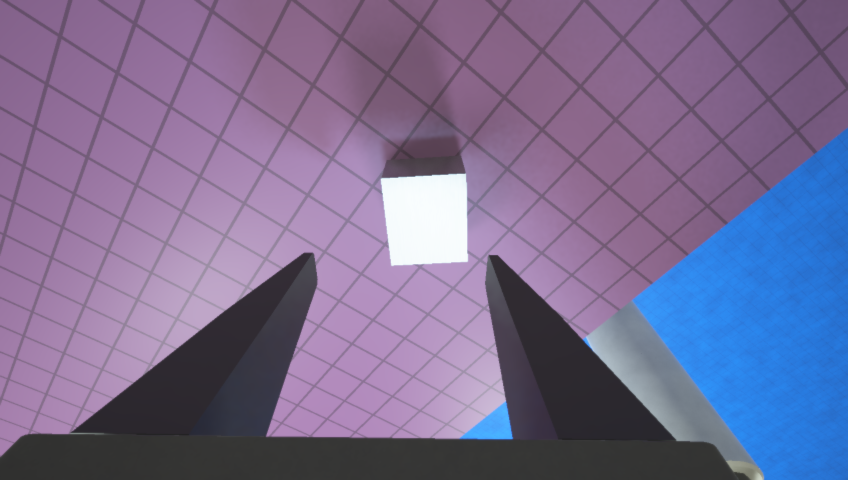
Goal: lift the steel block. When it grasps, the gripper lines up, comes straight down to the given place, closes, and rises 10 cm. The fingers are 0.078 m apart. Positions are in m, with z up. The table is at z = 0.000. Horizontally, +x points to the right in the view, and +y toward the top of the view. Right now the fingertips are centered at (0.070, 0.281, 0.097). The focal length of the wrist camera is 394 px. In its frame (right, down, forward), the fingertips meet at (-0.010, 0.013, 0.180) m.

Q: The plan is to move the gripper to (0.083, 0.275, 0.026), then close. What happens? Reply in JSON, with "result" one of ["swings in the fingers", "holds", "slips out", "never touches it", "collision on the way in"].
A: {"result": "holds"}
